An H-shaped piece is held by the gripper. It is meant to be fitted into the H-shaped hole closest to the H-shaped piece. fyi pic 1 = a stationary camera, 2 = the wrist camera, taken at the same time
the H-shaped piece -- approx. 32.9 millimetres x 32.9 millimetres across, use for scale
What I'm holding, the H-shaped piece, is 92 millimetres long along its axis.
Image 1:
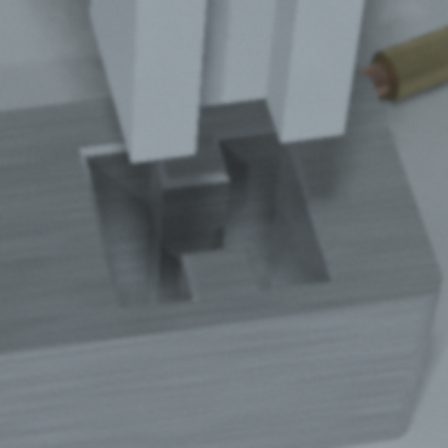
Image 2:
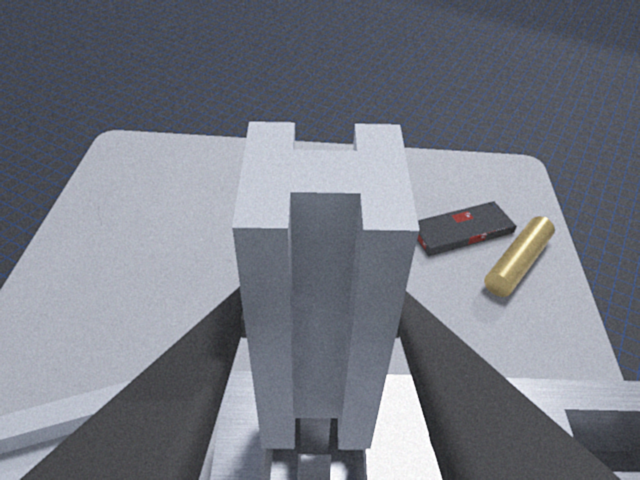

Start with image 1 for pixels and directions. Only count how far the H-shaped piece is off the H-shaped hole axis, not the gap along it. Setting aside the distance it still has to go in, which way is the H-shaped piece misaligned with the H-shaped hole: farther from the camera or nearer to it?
Farther
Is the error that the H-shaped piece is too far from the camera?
Yes
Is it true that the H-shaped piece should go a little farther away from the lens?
No
